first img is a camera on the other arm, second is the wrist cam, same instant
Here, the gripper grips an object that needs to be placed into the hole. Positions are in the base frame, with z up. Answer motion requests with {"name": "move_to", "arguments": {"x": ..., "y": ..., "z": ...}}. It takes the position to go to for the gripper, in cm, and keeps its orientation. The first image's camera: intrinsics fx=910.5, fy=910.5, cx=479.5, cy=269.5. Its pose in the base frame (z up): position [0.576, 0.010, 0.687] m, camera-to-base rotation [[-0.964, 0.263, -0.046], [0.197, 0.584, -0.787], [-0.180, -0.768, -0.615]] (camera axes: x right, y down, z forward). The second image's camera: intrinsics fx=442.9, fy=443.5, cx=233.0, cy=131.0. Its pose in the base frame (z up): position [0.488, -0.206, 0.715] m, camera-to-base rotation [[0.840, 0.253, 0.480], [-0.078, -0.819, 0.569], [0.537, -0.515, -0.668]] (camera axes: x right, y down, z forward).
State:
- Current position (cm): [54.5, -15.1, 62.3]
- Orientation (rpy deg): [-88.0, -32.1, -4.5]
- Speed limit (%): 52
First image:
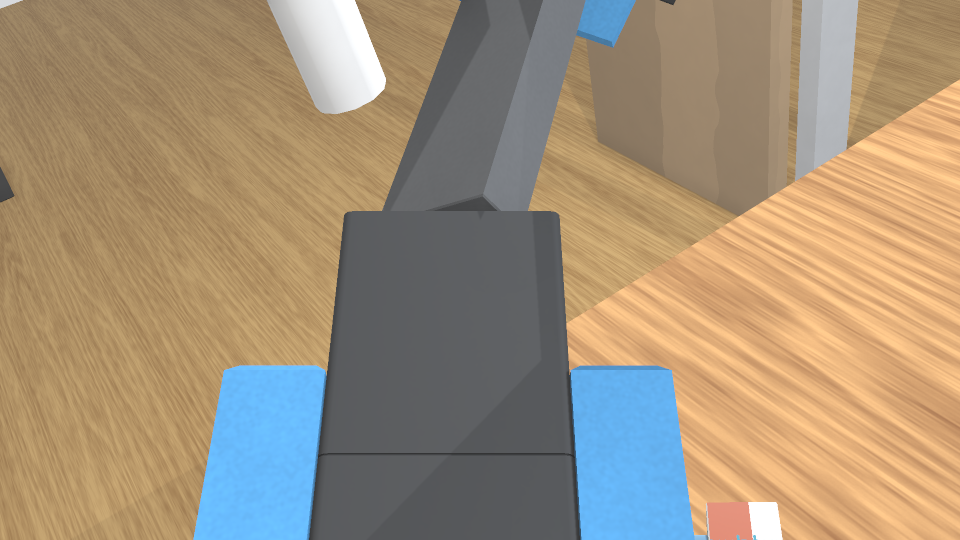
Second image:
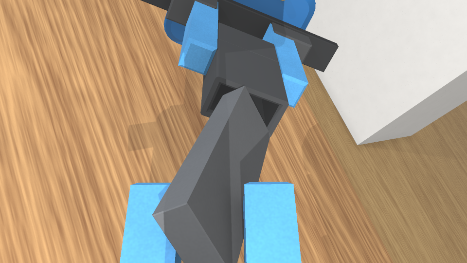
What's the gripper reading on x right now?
54.5

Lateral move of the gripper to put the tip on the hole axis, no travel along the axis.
{"name": "move_to", "arguments": {"x": 54.4, "y": -15.1, "z": 62.3}}
